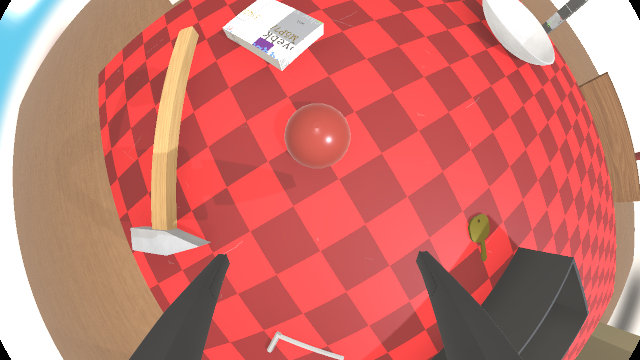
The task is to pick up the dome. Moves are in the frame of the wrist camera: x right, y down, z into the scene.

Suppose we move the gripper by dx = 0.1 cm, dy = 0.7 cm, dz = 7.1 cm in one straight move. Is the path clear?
Yes
